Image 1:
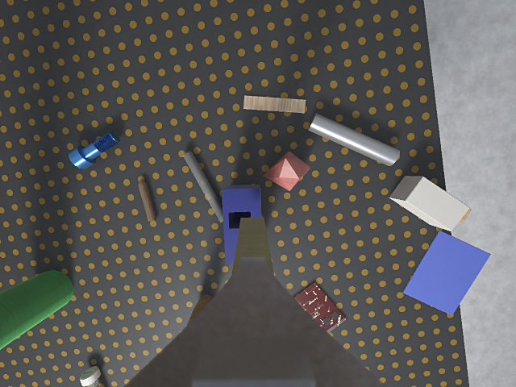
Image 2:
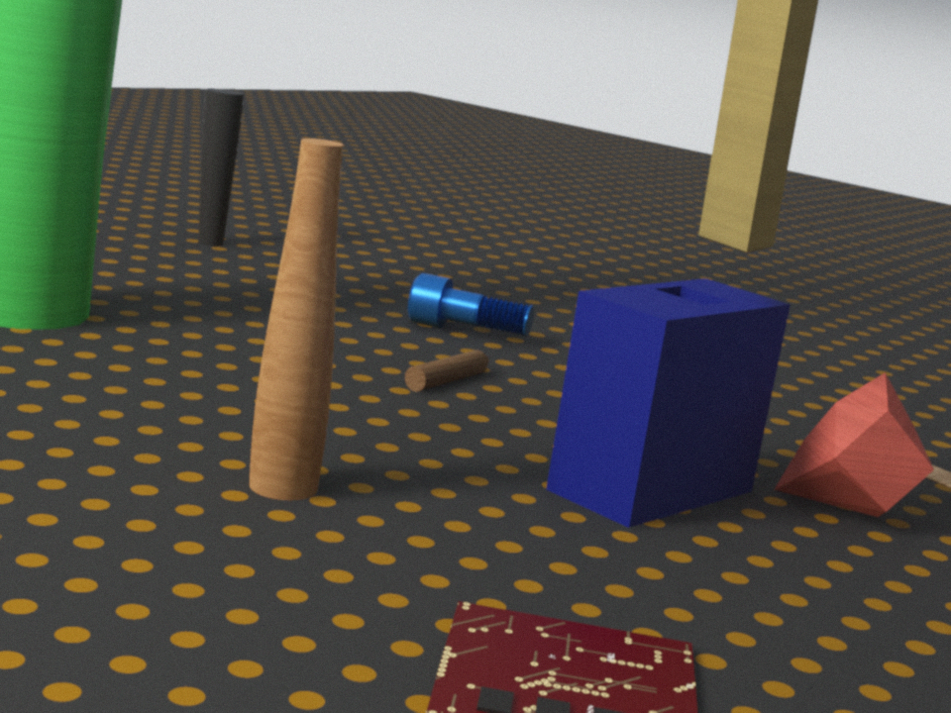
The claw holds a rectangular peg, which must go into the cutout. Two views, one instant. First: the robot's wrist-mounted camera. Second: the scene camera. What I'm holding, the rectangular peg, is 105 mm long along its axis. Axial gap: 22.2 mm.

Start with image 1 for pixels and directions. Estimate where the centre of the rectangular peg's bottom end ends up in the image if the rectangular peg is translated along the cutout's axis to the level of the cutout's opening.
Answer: (253, 220)
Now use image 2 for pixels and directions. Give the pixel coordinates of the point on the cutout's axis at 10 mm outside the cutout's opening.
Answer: (697, 267)
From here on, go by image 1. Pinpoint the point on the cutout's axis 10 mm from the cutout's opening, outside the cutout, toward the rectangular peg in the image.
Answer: (238, 222)
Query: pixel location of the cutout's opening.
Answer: (239, 220)
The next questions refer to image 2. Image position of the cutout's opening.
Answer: (692, 295)
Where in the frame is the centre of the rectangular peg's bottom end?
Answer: (735, 242)
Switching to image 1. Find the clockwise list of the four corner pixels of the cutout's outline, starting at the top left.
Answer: (228, 212), (250, 211), (251, 228), (229, 228)
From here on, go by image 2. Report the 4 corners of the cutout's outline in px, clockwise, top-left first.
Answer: (654, 288), (681, 286), (731, 301), (704, 304)
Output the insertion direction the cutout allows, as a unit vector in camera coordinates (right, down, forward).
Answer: [-0.14, 0.95, 0.26]
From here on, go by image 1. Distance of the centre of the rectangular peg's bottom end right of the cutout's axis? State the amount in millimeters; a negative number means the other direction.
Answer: 13.6
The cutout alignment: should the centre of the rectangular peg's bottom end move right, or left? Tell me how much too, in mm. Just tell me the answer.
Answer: left, 13.6 mm
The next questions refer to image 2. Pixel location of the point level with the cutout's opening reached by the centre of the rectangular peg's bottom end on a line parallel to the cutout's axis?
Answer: (723, 305)
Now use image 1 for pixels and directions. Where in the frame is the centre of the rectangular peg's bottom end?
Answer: (252, 225)
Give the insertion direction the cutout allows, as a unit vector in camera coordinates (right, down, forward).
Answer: [0.04, -0.13, 0.99]
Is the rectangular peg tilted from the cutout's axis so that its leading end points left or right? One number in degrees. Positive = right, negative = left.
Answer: -3
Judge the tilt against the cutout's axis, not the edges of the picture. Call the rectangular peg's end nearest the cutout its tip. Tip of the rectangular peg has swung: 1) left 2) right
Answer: 1
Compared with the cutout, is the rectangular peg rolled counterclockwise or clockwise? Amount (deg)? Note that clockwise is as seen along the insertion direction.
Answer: clockwise, 2°
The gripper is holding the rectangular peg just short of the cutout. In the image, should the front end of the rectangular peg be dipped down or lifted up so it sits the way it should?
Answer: down
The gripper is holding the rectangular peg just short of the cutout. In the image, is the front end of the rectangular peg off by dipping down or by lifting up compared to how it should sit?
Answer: up
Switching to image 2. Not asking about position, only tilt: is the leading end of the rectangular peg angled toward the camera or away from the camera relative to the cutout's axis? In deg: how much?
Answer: away, 6°
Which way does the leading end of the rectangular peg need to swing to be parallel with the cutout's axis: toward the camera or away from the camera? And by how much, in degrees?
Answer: toward, 6°
